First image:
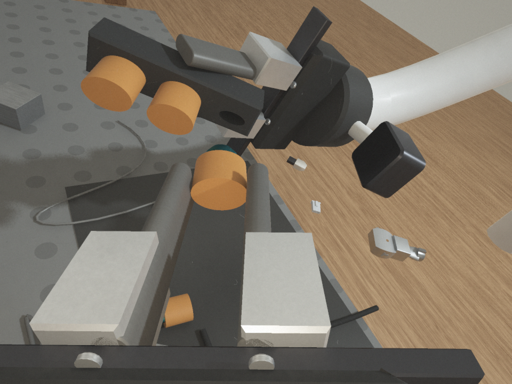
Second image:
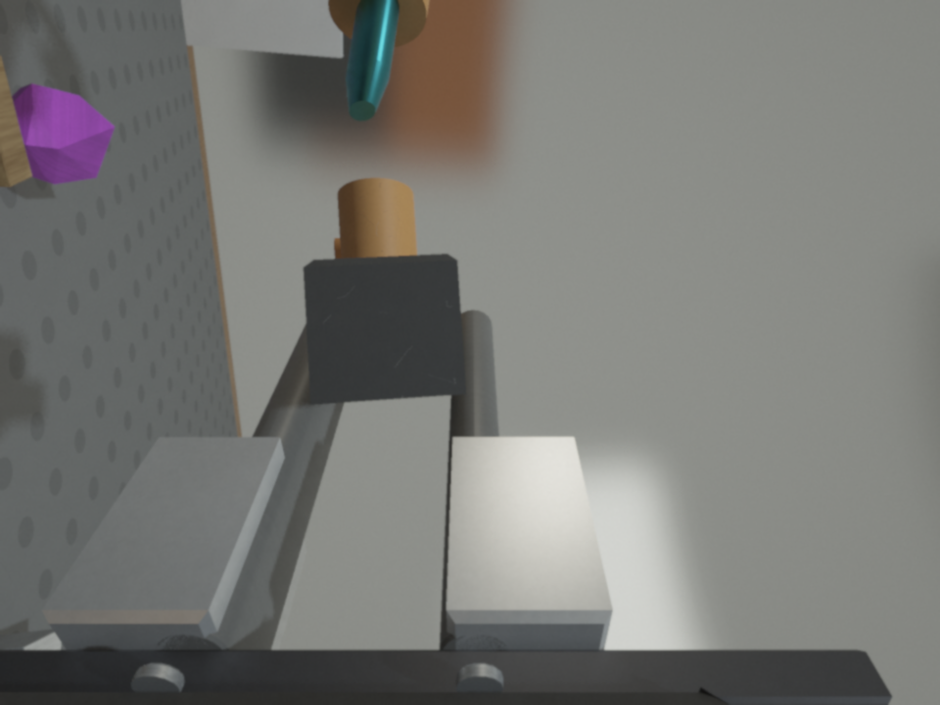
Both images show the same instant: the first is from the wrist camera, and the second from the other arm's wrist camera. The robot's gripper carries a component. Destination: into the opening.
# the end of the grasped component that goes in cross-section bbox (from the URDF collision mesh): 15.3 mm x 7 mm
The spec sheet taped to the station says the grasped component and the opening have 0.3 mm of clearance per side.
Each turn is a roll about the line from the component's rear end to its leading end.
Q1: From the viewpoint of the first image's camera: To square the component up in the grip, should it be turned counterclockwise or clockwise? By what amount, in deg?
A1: 8° counterclockwise
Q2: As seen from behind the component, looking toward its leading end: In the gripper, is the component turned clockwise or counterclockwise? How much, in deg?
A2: 8° clockwise
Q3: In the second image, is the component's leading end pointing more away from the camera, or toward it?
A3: toward
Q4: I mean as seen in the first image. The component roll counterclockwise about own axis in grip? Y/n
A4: no
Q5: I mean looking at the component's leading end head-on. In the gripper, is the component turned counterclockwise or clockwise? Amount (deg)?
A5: 8° counterclockwise
